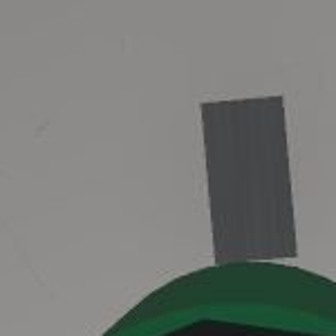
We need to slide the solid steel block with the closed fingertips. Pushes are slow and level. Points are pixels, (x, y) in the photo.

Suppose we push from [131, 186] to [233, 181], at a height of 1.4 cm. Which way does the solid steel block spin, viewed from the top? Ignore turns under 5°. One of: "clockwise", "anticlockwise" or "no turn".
no turn
